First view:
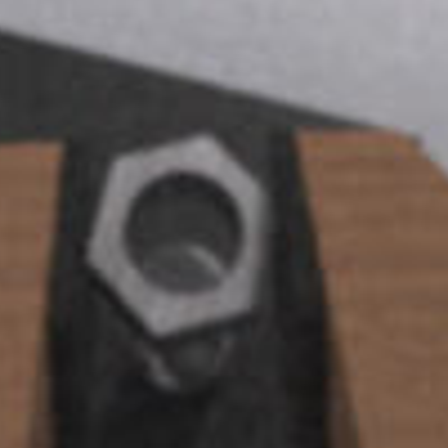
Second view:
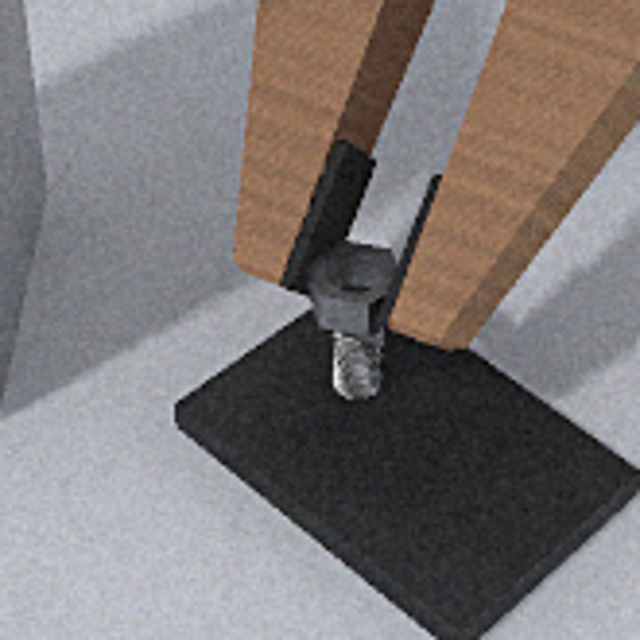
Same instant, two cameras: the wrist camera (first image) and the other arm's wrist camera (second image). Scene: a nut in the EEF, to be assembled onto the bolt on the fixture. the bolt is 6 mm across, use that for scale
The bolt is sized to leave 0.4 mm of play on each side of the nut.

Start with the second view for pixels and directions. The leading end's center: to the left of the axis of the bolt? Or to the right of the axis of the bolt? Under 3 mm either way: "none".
none

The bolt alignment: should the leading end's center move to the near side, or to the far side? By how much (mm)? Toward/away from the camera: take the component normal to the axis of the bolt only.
0.8 mm to the far side

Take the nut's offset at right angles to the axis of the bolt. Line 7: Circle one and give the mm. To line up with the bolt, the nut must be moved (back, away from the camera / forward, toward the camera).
Back, away from the camera, 0.8 mm

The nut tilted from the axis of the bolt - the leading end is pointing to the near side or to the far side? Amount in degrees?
3° to the near side
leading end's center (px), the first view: x=181, y=257
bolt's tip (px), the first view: x=183, y=293
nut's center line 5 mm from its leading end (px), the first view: x=183, y=232
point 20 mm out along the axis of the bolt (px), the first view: x=181, y=168
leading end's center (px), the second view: x=355, y=305
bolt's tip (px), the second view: x=358, y=322
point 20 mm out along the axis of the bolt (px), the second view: x=360, y=195
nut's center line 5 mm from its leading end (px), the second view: x=356, y=272
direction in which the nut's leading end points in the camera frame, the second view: [-0.08, 0.78, 0.62]
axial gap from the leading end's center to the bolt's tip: 3.8 mm
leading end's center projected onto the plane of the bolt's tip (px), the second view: x=355, y=328
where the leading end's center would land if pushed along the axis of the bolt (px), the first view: x=181, y=278
